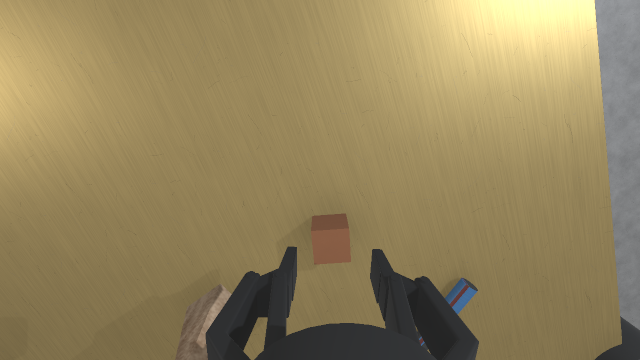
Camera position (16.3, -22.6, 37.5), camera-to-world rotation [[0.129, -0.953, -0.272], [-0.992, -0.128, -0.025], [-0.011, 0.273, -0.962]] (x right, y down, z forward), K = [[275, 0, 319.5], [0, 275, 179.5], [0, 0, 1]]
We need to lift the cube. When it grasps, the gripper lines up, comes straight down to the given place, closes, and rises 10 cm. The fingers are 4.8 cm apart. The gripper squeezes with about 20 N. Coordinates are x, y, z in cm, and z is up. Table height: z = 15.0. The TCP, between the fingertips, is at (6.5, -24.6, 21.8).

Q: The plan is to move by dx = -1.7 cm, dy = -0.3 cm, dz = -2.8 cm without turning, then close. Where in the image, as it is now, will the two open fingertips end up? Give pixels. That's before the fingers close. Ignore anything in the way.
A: (301, 261) and (364, 263)

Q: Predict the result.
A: The fingers miss it, and close on air.
